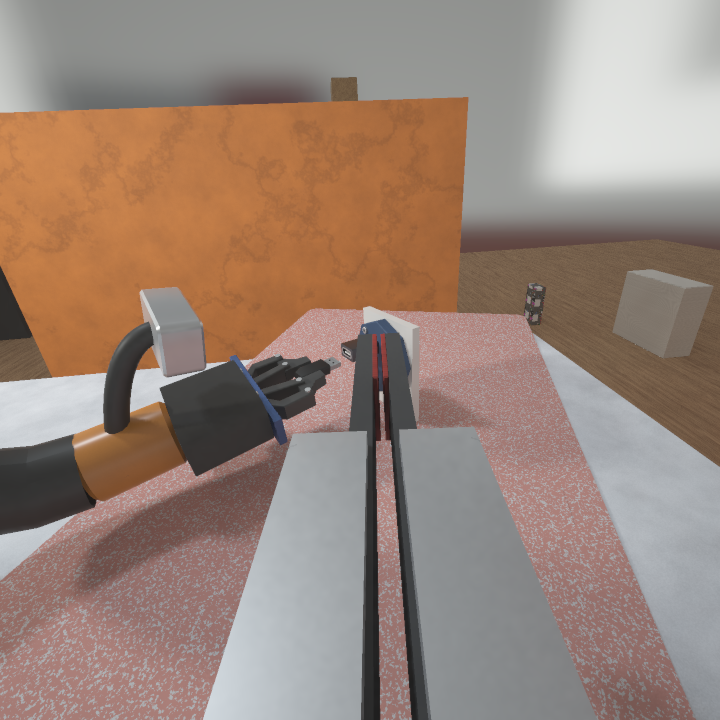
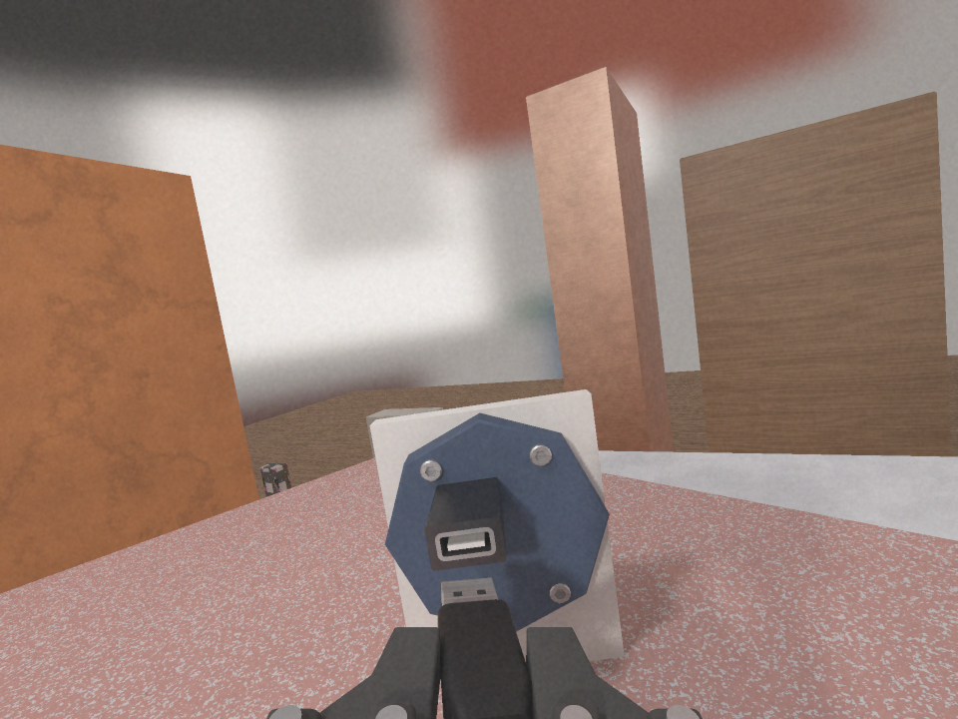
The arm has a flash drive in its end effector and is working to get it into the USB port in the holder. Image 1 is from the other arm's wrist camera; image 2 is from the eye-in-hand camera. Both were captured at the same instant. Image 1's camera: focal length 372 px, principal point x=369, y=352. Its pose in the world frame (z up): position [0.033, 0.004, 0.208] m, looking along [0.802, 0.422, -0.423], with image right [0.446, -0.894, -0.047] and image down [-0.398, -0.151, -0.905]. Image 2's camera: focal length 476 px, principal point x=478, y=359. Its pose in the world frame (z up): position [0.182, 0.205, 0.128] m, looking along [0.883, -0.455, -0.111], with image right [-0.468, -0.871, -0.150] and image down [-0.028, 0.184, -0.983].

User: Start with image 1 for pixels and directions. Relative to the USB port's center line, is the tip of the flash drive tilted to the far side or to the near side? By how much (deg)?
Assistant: Far side, 8 degrees

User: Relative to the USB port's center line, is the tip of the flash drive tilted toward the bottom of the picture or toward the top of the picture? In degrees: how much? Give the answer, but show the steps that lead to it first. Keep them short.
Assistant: Tip at x=336, y=361
30 mm back along its center line: x=308, y=373
If it were straight, that would be at x=305, y=371
The difference has a component of 2.7 px toward the bottom of the picture
At about 1.2 px/mm, that's 2.7 / 1.2 = 2.3 mm
Its back end leans asin(2.3 / 30) = 4° that way, so its tip points toward the top of the picture
Answer: Up, 4 degrees

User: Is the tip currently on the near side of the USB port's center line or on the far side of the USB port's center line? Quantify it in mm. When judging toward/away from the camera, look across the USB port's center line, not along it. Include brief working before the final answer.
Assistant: Image 1: tip at x=336, y=361, USB port at x=346, y=352
Image 2: tip at x=467, y=588, USB port at x=465, y=544
Let g be the gap along the axis, d the offset away from image 1's camera, and s the offset downward in image 1
s ≈ 4.5 mm
In image 1 it looks 10.8 mm out along the axis: 0.9 g + 0.44 d = 10.8
In image 2 it looks 1.3 mm across the axis (right is positive): -0.74 d + 0.67 s = 1.3
Solving: g = 10.9 mm, d = 2.3 mm
Answer: Far side, 2.3 mm

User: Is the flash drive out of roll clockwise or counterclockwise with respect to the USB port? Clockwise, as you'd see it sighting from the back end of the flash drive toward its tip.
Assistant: Clockwise

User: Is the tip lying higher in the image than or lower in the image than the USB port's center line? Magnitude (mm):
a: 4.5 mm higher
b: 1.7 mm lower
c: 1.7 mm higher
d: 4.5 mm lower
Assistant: d

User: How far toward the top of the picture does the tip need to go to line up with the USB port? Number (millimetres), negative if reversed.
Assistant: 4.5
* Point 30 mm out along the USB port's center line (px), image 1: x=316, y=362
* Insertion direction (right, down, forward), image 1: [0.83, -0.27, 0.49]
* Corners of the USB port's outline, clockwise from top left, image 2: x=439, y=537, x=488, y=531, x=491, y=550, x=442, y=557
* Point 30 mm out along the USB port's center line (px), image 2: x=458, y=622
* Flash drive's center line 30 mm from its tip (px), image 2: x=485, y=687
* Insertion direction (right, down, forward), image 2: [0.02, -0.12, 0.99]
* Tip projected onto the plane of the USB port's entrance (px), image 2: x=468, y=562
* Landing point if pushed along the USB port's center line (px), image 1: x=347, y=357
